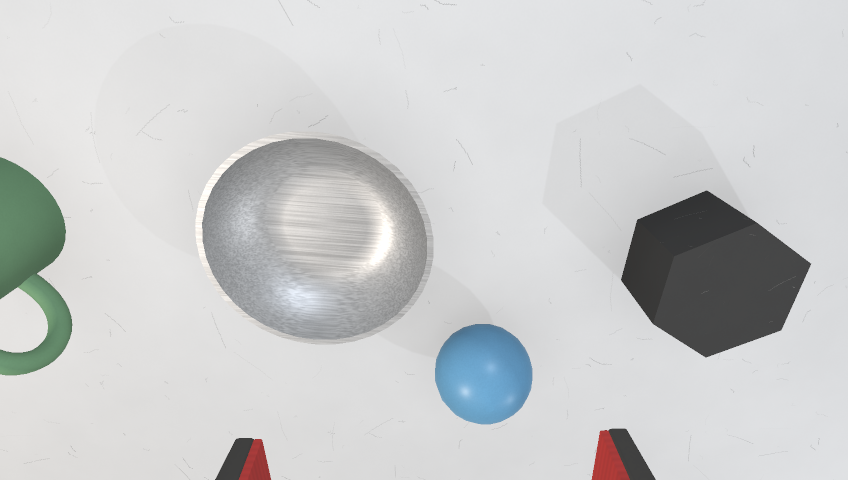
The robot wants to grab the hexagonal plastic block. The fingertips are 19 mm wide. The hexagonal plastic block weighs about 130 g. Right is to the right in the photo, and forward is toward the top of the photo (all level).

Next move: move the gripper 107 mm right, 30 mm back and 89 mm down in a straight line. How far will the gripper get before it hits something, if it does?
All the way
